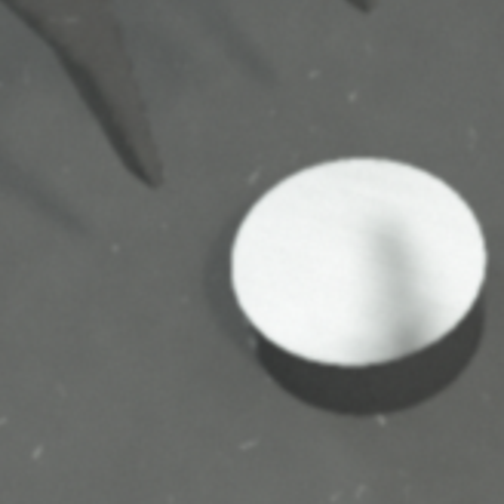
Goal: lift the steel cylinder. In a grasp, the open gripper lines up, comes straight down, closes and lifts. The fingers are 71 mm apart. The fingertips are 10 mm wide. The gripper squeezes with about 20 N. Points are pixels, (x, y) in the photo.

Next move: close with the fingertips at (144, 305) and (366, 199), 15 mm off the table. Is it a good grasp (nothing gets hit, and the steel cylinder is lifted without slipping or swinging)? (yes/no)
no
